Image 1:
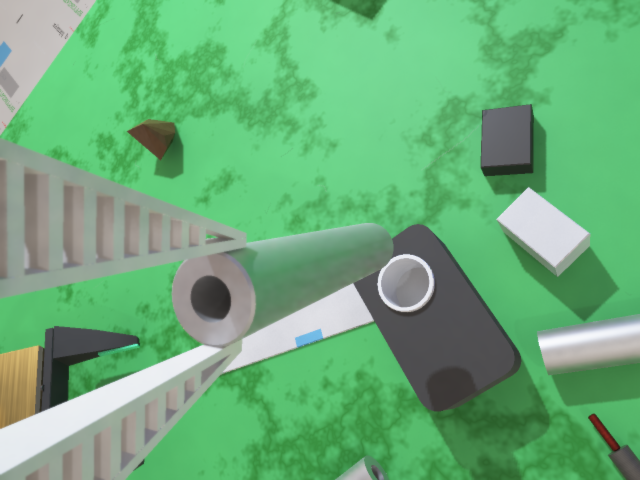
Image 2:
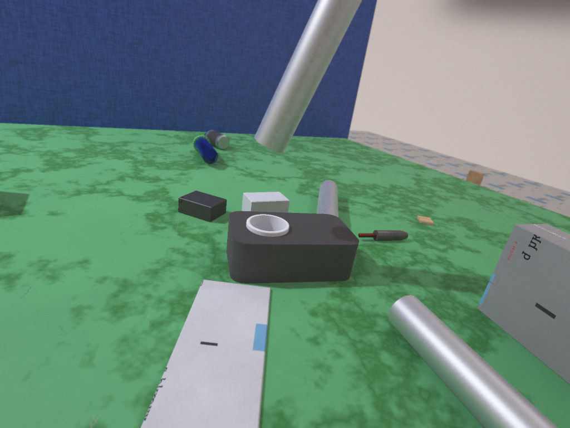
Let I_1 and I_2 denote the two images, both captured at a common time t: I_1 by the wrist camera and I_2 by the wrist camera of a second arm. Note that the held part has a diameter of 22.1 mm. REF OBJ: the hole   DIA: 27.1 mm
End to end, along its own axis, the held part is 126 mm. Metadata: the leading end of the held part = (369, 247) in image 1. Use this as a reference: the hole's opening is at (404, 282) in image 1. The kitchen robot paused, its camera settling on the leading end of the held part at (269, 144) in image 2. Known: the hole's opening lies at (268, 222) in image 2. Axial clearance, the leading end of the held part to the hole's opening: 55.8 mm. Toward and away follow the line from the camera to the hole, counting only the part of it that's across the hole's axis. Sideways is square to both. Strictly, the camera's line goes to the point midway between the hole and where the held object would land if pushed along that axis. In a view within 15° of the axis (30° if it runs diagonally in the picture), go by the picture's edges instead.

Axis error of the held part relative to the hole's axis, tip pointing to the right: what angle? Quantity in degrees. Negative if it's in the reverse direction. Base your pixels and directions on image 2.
-19
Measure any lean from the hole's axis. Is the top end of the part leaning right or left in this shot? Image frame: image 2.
Right.
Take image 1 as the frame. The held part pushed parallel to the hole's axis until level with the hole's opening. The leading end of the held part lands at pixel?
(406, 270)
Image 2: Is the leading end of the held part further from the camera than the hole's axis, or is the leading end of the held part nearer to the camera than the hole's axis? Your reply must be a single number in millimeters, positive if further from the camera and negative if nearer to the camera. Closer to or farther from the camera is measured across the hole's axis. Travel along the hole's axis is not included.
+3.1
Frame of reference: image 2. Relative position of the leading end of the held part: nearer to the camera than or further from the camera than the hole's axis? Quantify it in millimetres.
further, 3.1 mm
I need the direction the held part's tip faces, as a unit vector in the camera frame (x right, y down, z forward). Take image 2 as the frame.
[-0.45, 0.81, 0.38]
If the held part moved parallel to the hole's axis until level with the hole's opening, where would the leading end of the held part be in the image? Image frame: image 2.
(260, 220)
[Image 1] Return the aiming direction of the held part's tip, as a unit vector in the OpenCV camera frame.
[0.37, -0.08, 0.93]
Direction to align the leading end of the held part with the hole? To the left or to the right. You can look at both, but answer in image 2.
right
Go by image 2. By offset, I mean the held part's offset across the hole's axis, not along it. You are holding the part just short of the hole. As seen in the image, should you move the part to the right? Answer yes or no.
Yes
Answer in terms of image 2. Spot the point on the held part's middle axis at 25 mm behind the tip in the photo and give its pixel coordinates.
(286, 109)
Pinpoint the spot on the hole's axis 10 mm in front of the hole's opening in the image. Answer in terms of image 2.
(269, 210)
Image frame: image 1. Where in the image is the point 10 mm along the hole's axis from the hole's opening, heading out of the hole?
(398, 279)
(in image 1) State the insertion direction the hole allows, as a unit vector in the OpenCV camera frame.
[0.44, 0.24, 0.86]
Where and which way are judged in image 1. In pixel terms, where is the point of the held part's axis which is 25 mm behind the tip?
(352, 253)
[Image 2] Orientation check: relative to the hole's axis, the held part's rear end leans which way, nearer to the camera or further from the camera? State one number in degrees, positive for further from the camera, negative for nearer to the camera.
-2
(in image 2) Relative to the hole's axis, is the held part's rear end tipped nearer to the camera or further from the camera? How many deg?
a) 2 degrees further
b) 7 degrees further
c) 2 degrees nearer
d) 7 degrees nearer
c
